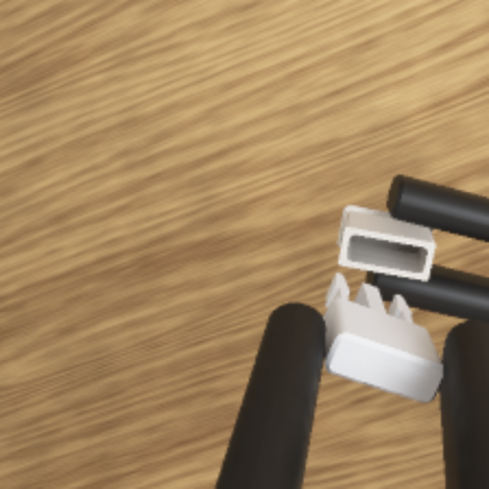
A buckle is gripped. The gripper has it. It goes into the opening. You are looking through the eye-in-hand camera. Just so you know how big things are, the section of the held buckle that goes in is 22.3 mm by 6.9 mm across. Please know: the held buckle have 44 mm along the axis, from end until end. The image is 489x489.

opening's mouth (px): (387, 254)
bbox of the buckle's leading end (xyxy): [326, 272, 402, 318]
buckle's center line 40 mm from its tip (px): (384, 362)
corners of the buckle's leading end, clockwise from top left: (336, 272), (402, 296), (392, 318), (326, 294)
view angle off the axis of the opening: 15.5 degrees
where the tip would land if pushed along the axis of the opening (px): (365, 278)
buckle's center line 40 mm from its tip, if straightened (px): (362, 355)

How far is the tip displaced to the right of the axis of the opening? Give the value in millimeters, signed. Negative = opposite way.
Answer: -6.5

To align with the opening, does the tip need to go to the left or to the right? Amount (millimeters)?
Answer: right, 6.5 mm

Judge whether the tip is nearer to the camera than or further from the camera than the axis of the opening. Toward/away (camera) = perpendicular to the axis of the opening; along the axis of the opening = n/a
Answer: further

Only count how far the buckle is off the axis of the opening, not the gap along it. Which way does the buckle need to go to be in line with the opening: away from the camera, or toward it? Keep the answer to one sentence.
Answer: It needs to go toward the camera.

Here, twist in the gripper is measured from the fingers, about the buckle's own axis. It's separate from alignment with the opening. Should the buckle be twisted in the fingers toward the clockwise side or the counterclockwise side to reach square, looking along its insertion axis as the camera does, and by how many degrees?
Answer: the counterclockwise side, 17.4 degrees

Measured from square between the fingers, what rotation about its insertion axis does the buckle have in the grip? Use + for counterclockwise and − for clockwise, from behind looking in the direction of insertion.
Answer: -17.4°

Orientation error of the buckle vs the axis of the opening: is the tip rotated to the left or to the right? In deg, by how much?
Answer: left, 6.7 degrees

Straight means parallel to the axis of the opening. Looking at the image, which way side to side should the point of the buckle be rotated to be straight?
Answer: Right

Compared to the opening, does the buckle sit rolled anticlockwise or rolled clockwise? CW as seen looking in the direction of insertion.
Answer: clockwise

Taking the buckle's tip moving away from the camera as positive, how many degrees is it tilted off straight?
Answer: -2.8°

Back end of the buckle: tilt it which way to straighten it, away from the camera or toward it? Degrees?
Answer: Toward the camera, 2.8°
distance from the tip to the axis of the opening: 9.7 mm
